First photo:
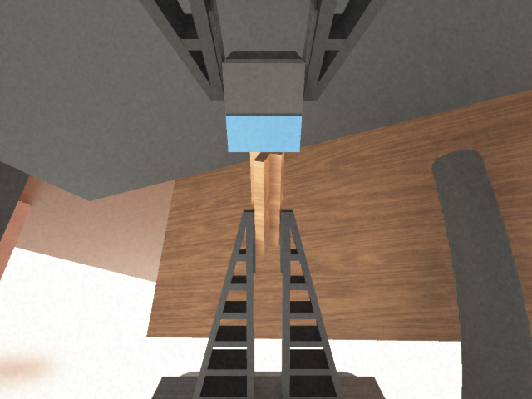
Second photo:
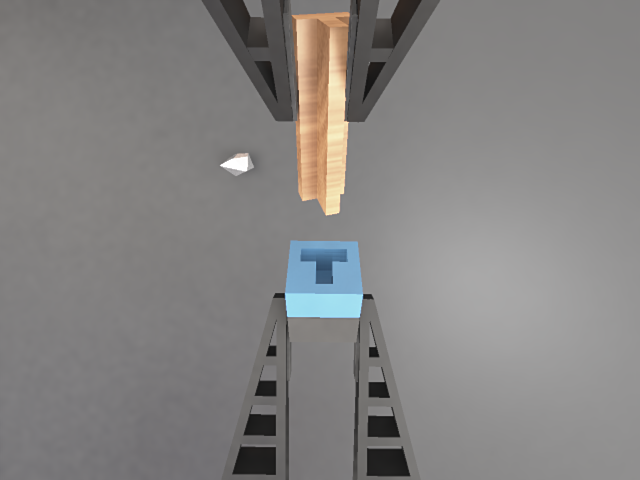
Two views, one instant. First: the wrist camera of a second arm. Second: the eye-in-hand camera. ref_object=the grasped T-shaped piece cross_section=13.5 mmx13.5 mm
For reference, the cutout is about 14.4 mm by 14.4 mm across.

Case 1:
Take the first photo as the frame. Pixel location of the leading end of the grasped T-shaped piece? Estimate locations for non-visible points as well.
[263, 154]
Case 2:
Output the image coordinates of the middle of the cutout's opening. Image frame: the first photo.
[264, 139]
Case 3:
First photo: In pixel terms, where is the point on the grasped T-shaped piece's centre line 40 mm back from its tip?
[264, 233]
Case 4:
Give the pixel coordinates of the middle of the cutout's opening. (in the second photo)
[324, 265]
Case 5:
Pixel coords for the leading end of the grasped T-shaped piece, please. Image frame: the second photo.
[325, 200]
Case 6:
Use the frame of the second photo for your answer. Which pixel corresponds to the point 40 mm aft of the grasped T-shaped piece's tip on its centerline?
[328, 60]
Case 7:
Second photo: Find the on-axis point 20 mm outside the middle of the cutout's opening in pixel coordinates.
[325, 212]
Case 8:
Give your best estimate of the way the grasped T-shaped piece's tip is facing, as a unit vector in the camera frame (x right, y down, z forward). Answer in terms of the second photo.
[-0.01, 0.73, 0.68]
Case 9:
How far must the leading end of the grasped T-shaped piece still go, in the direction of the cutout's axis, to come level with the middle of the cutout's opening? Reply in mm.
12 mm
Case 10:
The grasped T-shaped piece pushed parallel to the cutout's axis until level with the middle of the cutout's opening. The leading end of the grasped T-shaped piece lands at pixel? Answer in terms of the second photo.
[324, 231]
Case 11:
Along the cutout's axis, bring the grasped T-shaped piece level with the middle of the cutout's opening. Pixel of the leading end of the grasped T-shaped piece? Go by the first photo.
[263, 124]
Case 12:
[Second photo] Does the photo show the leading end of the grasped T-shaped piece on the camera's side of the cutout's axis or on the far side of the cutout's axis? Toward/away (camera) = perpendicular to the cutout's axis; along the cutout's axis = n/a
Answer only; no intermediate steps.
Far side
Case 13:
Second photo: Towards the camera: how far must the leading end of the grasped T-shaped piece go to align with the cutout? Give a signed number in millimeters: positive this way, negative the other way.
16
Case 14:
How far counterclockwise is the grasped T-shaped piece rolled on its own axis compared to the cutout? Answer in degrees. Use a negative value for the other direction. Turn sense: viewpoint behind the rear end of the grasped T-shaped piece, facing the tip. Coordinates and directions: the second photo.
18
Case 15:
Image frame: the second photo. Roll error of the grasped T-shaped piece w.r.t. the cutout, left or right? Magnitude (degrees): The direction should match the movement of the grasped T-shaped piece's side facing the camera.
Right, 18°
